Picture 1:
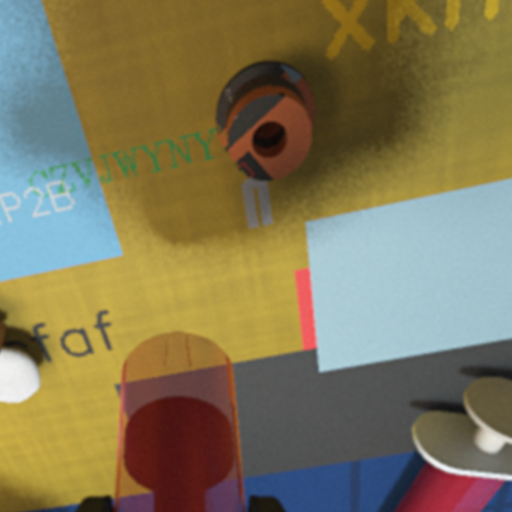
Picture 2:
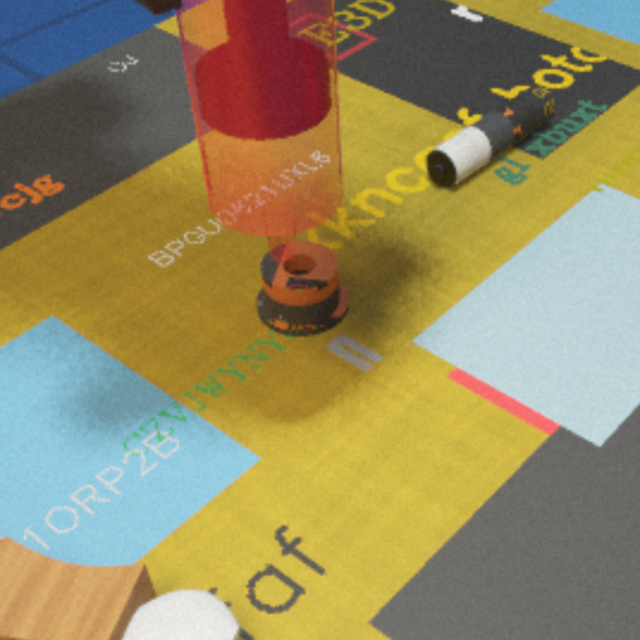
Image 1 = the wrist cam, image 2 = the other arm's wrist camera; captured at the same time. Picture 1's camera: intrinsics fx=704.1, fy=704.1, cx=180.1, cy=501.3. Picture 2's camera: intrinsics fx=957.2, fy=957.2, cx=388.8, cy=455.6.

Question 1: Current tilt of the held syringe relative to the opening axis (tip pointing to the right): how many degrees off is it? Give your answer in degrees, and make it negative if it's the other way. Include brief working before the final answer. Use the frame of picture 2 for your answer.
Tip at (282, 254)
30 mm back along its center line: (265, 93)
If it were straight, that would be at (265, 93)
The difference has a component of 0.0 px to the right
At about 6.65 px/mm, that's 0.0 / 6.65 = 0.0 mm
Its rear end leans asin(0.0 / 30) = 0° that way
=> 0
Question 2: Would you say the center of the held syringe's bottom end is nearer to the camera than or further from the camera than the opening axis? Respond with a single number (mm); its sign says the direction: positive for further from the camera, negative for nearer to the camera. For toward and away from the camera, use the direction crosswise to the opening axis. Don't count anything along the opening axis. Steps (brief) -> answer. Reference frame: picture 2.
Picture 2: tip at (282, 254), opening at (299, 264)
Picture 1: tip at (177, 339), opening at (269, 139)
Let g be the gap along the axis, d the offset away from picture 2's camera, and s the offset to the right in picture 2
s ≈ -3.0 mm
In picture 2 it looks 1.9 mm out along the axis: 0.79 g + 0.61 d + 0.01 s = 1.9
In picture 1 it looks 31.0 mm out along the axis: 0.42 g - 0.62 d + 0.66 s = 31.0
Solving: g = 28.6 mm, d = -33.8 mm
=> -33.8
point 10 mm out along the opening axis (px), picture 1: (274, 163)
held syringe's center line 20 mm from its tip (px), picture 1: (178, 405)
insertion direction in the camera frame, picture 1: [-0.01, -0.78, 0.63]
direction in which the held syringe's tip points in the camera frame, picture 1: [-0.01, -0.78, 0.63]
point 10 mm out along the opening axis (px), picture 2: (295, 227)
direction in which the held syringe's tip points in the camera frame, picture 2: [0.01, 0.65, 0.76]
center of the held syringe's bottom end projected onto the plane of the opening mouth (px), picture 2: (296, 372)
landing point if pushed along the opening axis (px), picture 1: (175, 261)
